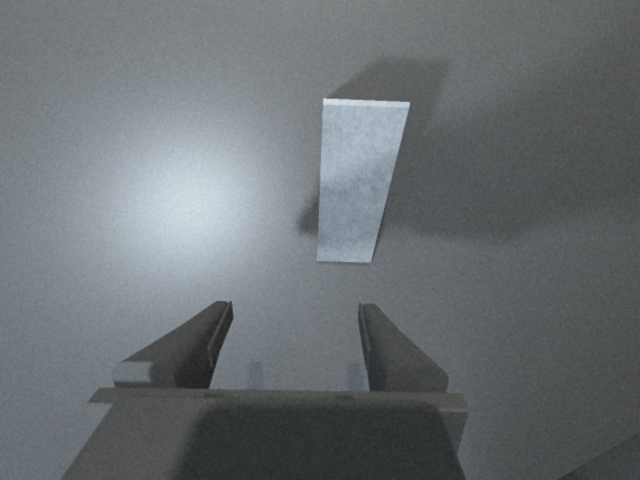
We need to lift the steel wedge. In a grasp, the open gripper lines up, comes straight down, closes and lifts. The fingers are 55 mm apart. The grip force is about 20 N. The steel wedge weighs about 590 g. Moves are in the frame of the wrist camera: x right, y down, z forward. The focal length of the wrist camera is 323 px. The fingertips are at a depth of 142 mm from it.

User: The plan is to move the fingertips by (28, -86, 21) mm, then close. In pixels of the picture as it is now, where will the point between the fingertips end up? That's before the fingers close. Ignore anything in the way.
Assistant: (354, 130)

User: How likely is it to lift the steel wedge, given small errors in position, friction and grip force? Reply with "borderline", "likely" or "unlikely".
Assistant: likely

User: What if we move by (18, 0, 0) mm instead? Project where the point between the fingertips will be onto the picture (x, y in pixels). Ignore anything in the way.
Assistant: (335, 310)

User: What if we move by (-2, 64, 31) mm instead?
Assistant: (296, 417)

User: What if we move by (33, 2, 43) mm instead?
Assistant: (358, 297)

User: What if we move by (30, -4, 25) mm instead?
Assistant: (357, 292)
